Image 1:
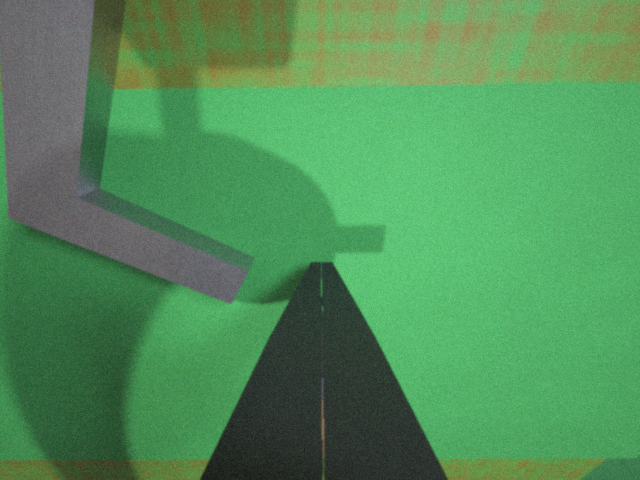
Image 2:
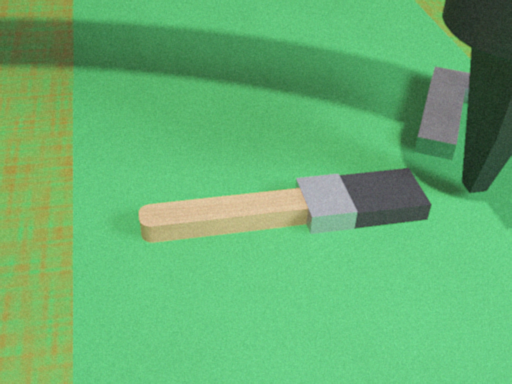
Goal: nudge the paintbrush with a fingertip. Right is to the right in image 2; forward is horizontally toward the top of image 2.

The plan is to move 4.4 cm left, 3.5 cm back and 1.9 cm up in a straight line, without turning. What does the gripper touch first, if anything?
Nothing
